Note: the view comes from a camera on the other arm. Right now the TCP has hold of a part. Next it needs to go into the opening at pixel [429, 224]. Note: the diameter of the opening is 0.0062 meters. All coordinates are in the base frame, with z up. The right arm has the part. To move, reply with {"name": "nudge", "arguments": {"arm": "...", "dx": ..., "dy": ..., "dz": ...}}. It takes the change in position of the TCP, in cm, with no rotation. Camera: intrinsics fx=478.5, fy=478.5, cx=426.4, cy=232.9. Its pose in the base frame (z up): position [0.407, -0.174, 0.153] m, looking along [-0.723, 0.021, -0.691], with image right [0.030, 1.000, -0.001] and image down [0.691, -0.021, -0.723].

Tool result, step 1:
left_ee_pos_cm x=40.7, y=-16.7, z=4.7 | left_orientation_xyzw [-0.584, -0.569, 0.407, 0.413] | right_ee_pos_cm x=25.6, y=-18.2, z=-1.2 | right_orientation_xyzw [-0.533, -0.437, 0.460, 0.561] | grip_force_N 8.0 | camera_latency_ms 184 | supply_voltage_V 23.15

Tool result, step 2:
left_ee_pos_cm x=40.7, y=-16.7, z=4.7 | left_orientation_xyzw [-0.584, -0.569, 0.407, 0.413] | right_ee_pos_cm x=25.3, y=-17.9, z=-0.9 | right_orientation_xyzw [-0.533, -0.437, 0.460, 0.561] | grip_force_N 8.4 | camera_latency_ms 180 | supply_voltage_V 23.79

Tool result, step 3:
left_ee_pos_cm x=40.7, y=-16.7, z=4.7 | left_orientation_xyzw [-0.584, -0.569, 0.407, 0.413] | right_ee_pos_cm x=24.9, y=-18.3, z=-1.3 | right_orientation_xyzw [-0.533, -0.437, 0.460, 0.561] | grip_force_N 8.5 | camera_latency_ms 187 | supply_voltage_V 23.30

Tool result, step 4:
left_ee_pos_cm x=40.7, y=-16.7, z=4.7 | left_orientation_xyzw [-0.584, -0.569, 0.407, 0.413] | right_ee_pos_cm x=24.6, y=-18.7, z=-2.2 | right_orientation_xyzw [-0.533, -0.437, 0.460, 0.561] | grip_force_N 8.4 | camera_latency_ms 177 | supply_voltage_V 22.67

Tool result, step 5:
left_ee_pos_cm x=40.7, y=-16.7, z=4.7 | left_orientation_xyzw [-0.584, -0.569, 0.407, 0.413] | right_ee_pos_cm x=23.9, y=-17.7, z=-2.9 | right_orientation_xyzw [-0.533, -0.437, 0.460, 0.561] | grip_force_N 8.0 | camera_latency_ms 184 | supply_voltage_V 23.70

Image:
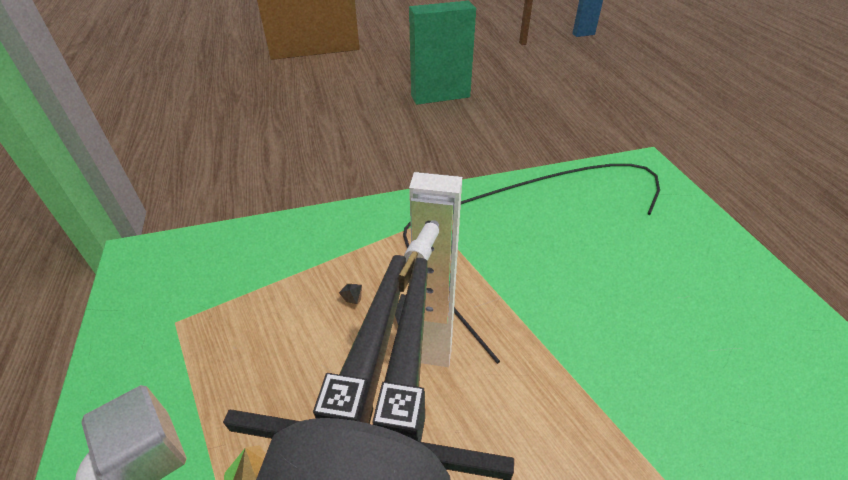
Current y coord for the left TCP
-16.7 cm
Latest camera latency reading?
184 ms
